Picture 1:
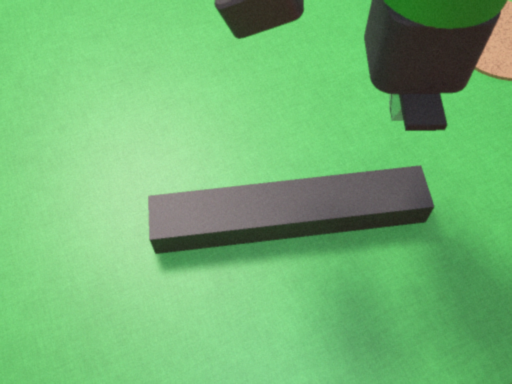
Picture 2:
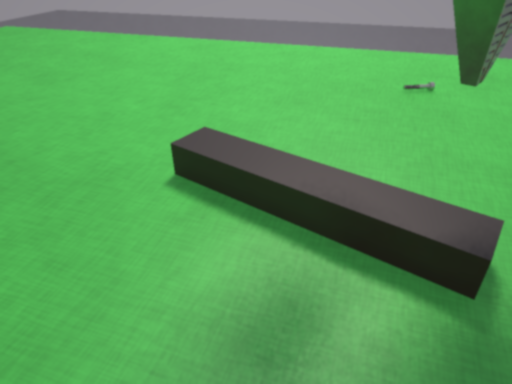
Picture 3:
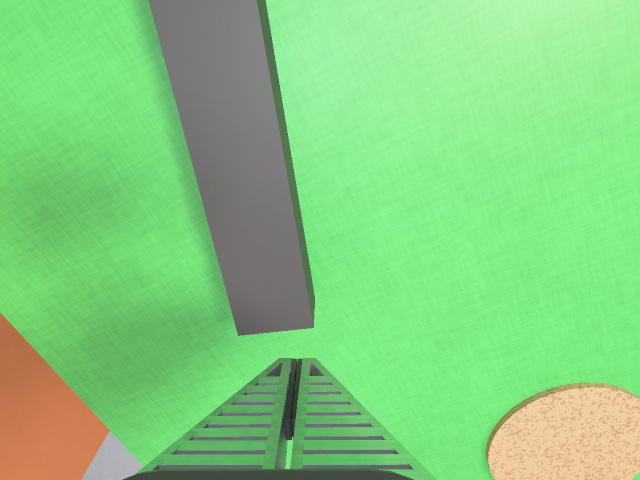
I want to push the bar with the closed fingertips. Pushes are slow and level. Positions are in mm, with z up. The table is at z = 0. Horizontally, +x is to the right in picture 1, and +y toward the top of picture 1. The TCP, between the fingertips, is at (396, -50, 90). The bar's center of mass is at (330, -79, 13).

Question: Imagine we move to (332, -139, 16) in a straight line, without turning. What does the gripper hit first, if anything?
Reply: Nothing
